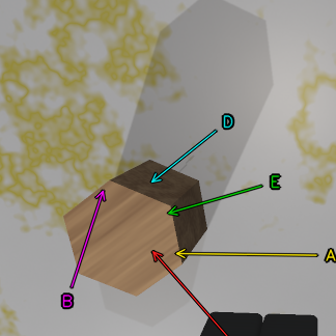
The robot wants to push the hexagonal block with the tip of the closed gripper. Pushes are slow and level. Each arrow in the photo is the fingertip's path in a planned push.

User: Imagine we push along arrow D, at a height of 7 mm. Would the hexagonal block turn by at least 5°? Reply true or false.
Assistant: true
